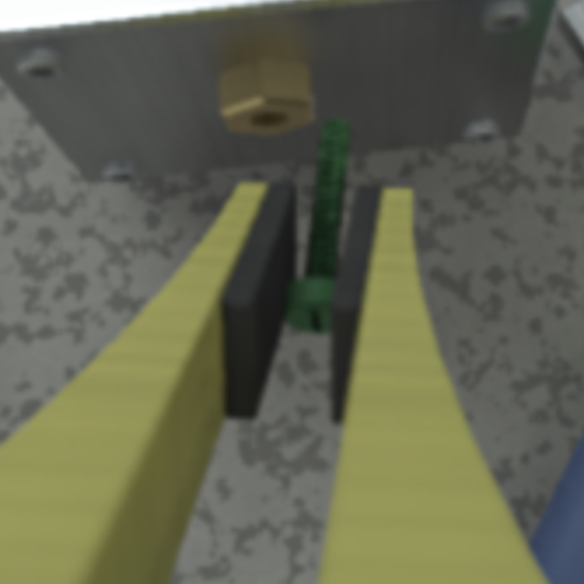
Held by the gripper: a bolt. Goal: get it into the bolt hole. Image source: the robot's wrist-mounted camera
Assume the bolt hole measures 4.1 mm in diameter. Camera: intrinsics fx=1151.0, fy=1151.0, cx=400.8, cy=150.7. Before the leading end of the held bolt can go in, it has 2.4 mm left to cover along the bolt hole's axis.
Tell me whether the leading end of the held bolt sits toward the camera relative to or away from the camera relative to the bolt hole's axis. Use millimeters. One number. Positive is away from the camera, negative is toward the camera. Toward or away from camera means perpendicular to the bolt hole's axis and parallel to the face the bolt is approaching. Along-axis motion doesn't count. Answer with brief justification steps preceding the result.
Tip at [336, 127], bolt hole at [268, 119]
Gap along the axis ≈ 2.4 mm
Pushed straight in, it lands at [333, 104]
Its miss has a component of 9.2 px toward the camera
Scale that way ≈ 3.71 px/mm
Offset = 9.2 / 3.71 = 2.5 mm
So: -2.5
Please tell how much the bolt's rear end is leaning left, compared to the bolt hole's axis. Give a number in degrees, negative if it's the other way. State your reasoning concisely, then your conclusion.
Tip at [336, 127]
20 mm back along its center line: [316, 309]
If it were straight, that would be at [358, 333]
The difference has a component of 39.6 px left
At about 11.38 px/mm, that's 39.6 / 11.38 = 3.5 mm
Its rear end leans asin(3.5 / 20) = 10° that way, so its tip points right
So: 10
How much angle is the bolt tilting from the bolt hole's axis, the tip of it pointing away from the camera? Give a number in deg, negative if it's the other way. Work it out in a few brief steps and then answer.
If it were straight, the bolt would be seen about 70° from end-on
It's seen about 52° from end-on
Its rear end leans 70 - 52 = 18° toward the camera, so its tip points away from the camera
So: 18
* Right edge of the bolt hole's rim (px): [289, 117]
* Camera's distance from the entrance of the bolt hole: 11.4 cm
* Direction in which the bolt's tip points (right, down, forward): [0.05, -0.79, 0.61]
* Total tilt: 21°
